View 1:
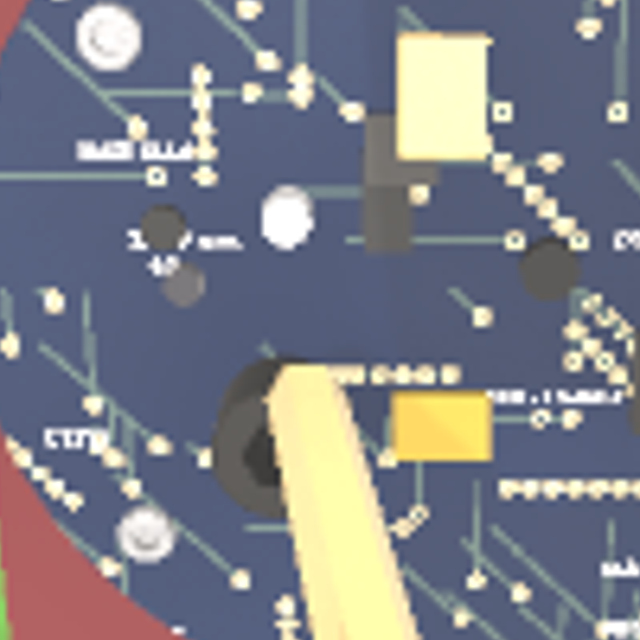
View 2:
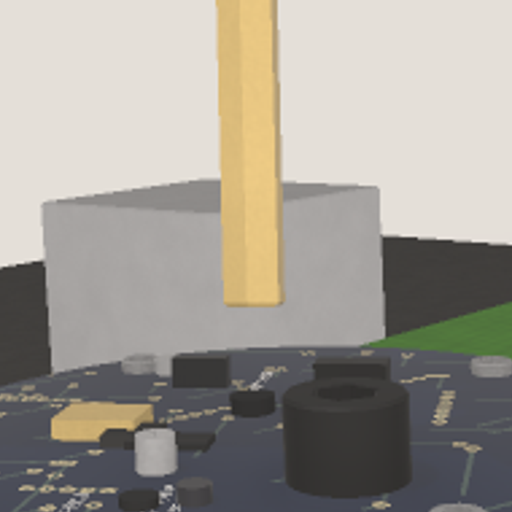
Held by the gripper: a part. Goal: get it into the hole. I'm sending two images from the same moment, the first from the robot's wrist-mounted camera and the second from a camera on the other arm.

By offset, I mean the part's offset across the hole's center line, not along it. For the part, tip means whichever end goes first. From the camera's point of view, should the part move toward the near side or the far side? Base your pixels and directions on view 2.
Toward the near side.

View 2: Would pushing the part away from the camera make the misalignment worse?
Yes

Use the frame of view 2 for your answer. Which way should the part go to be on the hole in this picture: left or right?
right

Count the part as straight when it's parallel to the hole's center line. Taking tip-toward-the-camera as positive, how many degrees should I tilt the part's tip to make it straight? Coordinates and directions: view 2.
-8 degrees

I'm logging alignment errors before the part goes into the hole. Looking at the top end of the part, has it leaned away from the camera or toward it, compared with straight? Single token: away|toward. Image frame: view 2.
away

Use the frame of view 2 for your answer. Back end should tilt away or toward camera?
toward
